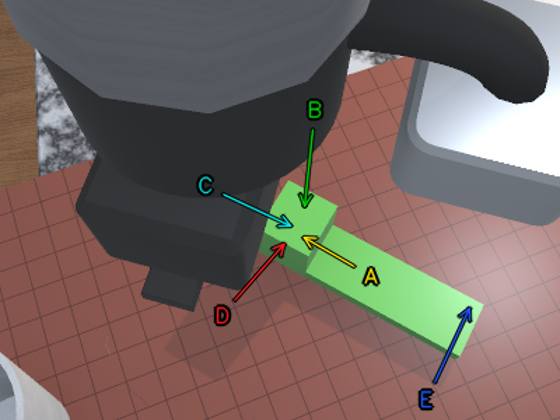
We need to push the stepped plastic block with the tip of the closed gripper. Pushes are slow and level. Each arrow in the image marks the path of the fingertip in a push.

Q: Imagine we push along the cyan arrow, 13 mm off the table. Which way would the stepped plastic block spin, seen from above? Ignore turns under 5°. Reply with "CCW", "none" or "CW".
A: none
